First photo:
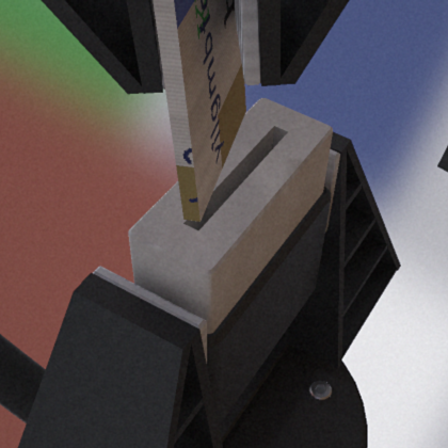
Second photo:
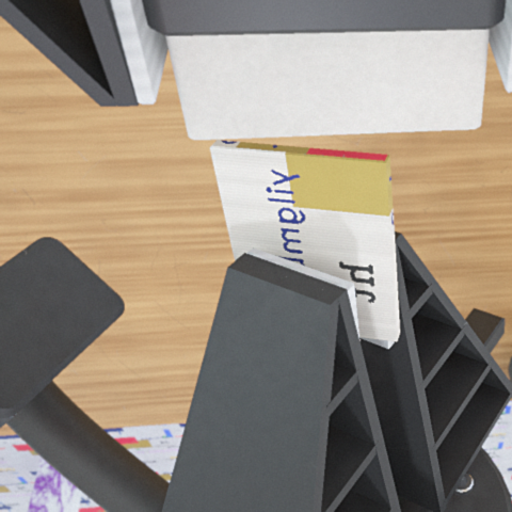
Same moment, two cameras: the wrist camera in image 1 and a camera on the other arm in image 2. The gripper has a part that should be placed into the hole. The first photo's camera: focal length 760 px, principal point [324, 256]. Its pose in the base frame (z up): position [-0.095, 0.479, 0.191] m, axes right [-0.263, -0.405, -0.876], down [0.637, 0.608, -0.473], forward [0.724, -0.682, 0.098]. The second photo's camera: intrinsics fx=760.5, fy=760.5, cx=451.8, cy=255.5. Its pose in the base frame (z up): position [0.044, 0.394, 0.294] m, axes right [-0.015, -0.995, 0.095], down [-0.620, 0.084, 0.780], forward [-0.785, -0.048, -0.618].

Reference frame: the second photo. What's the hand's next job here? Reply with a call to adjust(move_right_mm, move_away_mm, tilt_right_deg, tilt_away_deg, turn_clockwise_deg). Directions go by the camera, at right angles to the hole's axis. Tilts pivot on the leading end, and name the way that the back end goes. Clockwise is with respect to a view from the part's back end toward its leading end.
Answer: adjust(5.3, 0.1, -2, 7, 18)
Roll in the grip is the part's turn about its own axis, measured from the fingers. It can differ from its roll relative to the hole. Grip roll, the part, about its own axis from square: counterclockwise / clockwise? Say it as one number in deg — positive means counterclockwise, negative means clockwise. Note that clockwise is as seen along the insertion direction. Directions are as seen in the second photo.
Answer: -17.9
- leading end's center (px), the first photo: [217, 162]
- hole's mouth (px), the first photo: [239, 174]
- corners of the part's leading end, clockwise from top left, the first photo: [232, 110], [246, 112], [200, 222], [183, 220]
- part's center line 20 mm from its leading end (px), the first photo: [204, 22]
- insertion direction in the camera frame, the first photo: [-0.11, 0.64, 0.76]
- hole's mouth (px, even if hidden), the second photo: [336, 106]
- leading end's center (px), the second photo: [299, 150]
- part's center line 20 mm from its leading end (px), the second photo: [315, 269]
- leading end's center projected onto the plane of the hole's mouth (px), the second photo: [294, 108]
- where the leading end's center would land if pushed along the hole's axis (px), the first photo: [217, 195]
